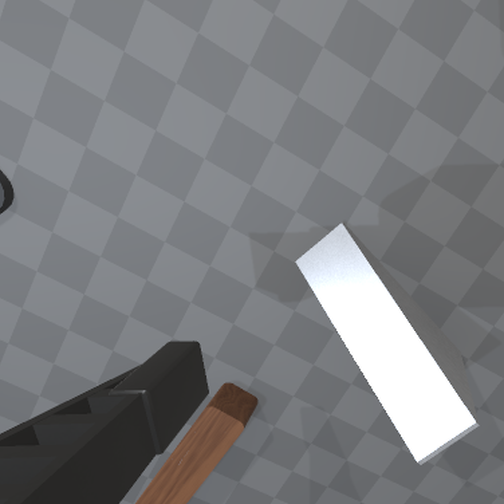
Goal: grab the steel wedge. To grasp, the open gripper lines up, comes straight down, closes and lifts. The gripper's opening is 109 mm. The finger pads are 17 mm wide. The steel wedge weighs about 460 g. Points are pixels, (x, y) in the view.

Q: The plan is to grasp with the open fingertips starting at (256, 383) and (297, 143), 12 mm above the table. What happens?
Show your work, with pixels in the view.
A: Way in: clear.
Between the pads: nothing. They close 7 mm short of it.
Answer: The fingers miss it, and close on air.
